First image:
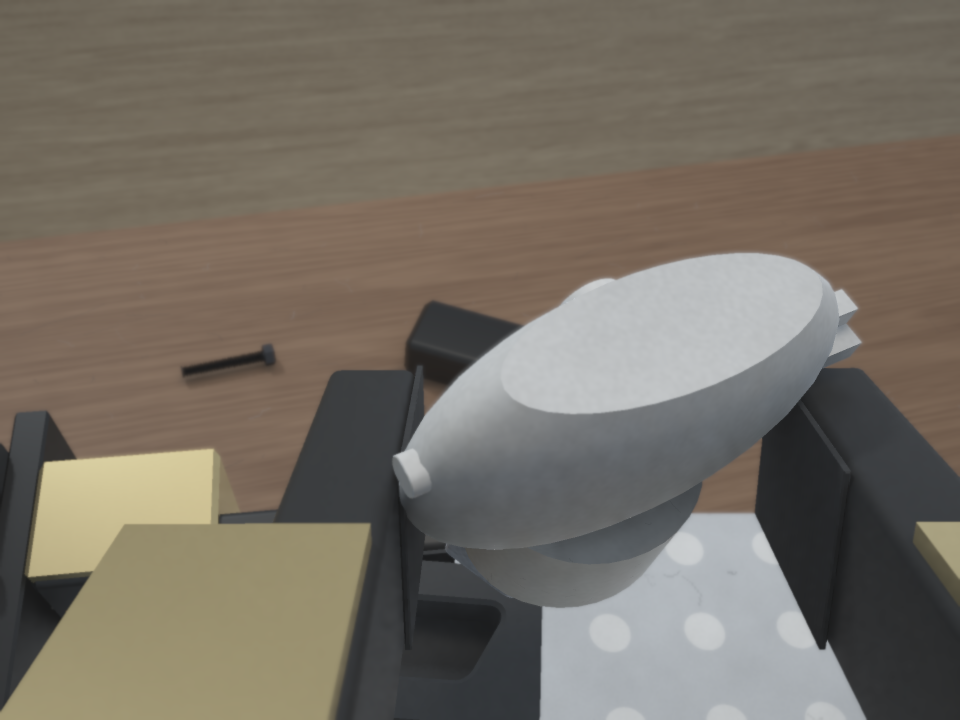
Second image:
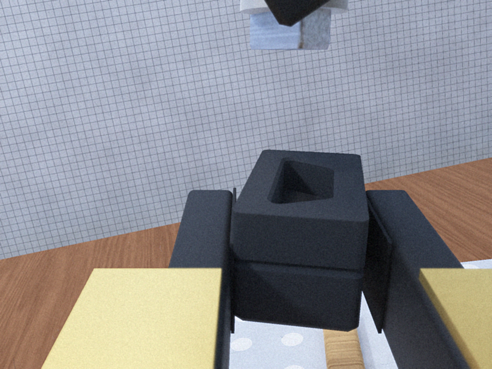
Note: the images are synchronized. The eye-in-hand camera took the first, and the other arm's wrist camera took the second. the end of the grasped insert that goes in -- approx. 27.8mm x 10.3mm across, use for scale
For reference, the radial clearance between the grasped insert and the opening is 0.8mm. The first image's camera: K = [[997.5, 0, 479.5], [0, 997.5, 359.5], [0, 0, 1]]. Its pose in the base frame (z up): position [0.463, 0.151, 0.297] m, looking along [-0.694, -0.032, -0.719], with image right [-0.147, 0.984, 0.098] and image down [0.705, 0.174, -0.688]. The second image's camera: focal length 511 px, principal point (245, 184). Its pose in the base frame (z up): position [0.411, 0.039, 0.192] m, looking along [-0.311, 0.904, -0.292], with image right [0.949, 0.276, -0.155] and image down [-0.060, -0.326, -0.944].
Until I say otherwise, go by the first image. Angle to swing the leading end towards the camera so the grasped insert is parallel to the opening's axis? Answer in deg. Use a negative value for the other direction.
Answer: -1.1

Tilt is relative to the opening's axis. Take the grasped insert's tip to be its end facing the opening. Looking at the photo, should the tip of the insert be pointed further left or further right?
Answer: It should be pointed further right.

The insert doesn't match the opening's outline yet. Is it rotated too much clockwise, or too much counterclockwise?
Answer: It's rotated too much counterclockwise.

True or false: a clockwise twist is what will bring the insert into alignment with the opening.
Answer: True

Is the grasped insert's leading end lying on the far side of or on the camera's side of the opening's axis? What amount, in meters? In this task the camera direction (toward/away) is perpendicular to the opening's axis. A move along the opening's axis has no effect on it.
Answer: far side, 0.0078 m

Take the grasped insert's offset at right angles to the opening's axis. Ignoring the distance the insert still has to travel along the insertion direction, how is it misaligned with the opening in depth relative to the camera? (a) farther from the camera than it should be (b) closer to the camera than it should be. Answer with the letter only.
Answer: a
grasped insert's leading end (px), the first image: (549, 542)
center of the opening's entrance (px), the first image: (403, 635)
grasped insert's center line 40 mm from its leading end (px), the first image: (641, 381)
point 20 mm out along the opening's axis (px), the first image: (405, 585)
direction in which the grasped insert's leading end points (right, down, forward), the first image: [-0.17, 0.55, 0.81]
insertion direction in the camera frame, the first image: [-0.07, 0.56, 0.82]
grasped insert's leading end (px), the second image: (291, 49)
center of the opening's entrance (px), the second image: (305, 178)
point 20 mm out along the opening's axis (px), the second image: (310, 84)
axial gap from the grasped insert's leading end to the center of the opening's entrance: 0.0250 m
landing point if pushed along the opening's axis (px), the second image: (287, 152)
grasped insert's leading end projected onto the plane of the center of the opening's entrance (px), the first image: (529, 608)
